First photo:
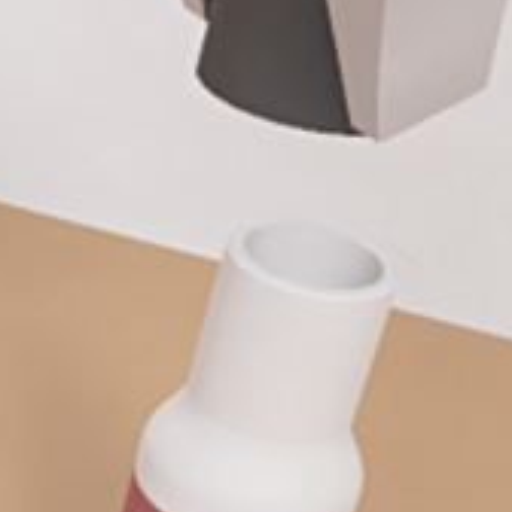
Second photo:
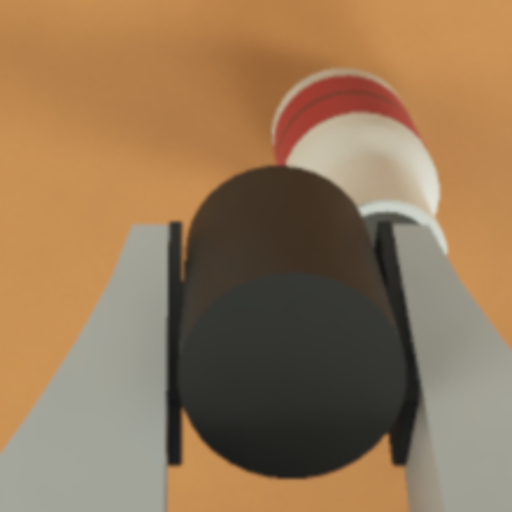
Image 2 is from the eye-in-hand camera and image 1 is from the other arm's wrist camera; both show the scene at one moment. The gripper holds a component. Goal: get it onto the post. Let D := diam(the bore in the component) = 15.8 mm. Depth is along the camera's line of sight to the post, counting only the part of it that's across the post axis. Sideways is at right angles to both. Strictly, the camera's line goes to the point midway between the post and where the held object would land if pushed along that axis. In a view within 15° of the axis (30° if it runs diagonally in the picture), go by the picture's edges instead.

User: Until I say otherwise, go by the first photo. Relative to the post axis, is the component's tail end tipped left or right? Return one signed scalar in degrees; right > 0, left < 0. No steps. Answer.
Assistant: 0

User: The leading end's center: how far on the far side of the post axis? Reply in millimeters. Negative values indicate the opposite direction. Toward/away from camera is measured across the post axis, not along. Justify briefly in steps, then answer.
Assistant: The first photo: leading end at (304, 93), post at (313, 256)
The second photo: leading end at (277, 251), post at (383, 260)
Let g be the gap along the axis, d the offset away from the first photo's camera, and s the offset to the right in the first photo
s ≈ -4.8 mm
In the first photo it looks 13.9 mm out along the axis: 0.91 g + 0.41 d + 0.01 s = 13.9
In the second photo it looks -4.4 mm out along the axis: 0.43 g - 0.79 d - 0.44 s = -4.4
Solving: g = 9.3 mm, d = 13.3 mm
So: 13.3

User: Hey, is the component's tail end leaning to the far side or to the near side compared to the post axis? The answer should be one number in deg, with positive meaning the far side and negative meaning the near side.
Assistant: 2
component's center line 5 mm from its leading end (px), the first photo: (320, 41)
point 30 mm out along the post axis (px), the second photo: (426, 387)
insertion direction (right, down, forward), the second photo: [0.00, -0.29, 0.96]
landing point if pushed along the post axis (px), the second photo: (272, 219)
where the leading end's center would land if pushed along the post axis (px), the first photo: (277, 187)

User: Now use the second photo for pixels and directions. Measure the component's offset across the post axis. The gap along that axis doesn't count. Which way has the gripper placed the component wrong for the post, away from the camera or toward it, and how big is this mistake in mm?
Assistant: Toward the camera, 8.4 mm.

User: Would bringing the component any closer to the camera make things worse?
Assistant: Yes

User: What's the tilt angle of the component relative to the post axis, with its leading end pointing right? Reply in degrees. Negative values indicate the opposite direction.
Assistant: 1
